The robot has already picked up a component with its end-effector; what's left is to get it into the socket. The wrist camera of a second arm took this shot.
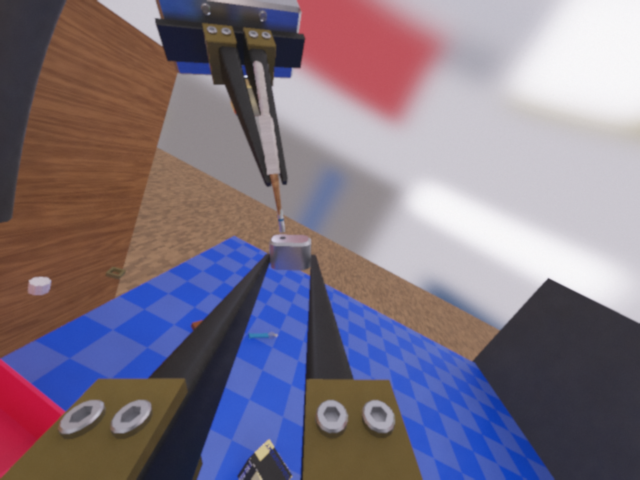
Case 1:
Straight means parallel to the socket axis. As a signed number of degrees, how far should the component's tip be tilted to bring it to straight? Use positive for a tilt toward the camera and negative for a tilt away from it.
-7°
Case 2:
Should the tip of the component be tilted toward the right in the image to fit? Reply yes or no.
no
